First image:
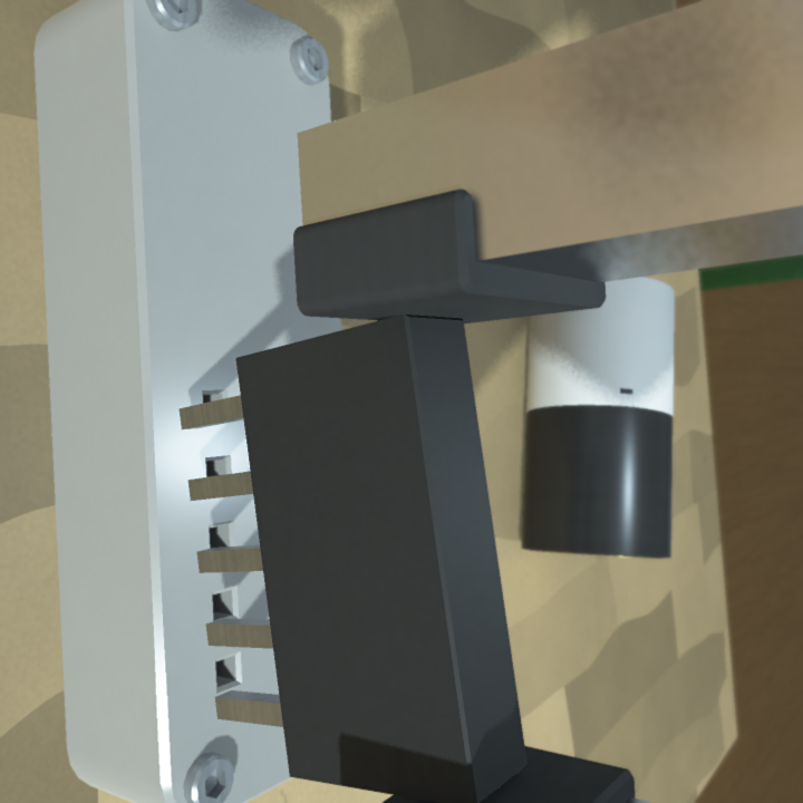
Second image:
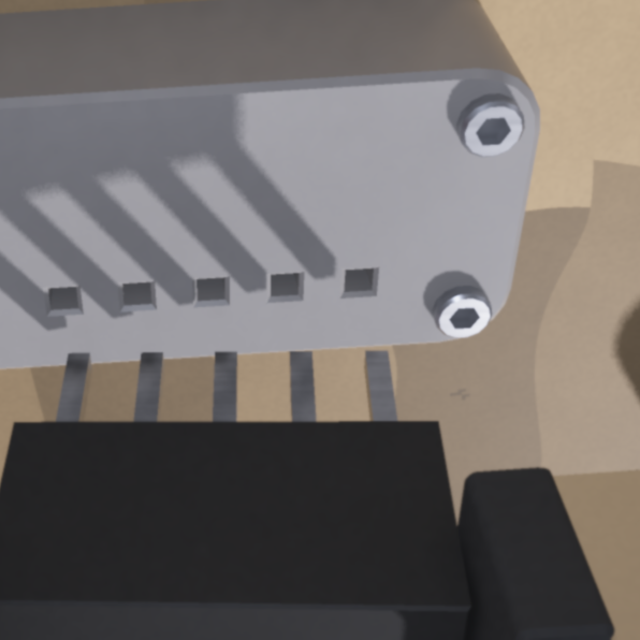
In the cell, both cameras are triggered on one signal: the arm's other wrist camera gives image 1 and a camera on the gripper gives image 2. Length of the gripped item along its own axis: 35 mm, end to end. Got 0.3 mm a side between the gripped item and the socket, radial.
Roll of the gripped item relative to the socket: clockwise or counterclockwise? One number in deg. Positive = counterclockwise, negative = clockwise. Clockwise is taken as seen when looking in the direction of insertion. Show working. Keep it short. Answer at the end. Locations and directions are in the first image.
Across its leading end, its midline runs from x=187, y=408 to x=225, y=715
Matched to the socket, that would run from x=189, y=408 to x=224, y=716
So it's rolled about 1° counterclockwise
Final answer: +1
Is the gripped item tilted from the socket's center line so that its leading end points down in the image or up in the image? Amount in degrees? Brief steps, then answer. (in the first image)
Leading end at x=206, y=560
30 mm back along its center line: x=420, y=550
If it were straight, that would be at x=423, y=582
The difference has a component of 32.3 px up in the image
At about 11.24 px/mm, that's 32.3 / 11.24 = 2.9 mm
Its tail end leans asin(2.9 / 30) = 6° that way, so its leading end points down in the image
Final answer: down, 6°
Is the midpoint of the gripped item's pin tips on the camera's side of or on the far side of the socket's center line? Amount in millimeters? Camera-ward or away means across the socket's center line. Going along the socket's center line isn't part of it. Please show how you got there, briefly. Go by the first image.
The first image: leading end at x=206, y=560, socket at x=222, y=539
The second image: leading end at x=226, y=360, socket at x=211, y=292
Let g be the gap along the axis, d the offset away from the first image's camera, and s the offset downward in the first image
s ≈ 2.6 mm
In the first image it looks -1.5 mm out along the axis: 0.66 g + 0.75 d - 0.01 s = -1.5
In the second image it looks 7.5 mm out along the axis: 0.62 g - 0.75 d + 0.23 s = 7.5
Solving: g = 4.2 mm, d = -5.7 mm
Final answer: camera's side, 5.7 mm
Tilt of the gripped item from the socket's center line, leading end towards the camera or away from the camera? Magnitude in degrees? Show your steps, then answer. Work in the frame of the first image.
Leading end at x=206, y=560
30 mm back along its center line: x=420, y=550
If it were straight, that would be at x=423, y=582
The difference has a component of 4.6 px towards the camera
At about 6.45 px/mm, that's 4.6 / 6.45 = 0.7 mm
Its tail end leans asin(0.7 / 30) = 1° that way, so its leading end points away from the camera
Final answer: away, 1°
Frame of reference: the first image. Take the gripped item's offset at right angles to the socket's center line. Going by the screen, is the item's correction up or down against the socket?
The correction is up on the screen.
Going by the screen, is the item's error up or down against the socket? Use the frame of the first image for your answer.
The error is down on the screen.
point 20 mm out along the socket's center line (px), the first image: x=347, y=549
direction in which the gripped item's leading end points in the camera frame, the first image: [-0.79, 0.14, 0.60]
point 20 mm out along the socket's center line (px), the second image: x=226, y=422
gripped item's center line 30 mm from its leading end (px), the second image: x=220, y=586
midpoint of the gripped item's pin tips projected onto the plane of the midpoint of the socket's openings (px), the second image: x=223, y=334
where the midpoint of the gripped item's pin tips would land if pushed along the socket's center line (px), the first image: x=181, y=557
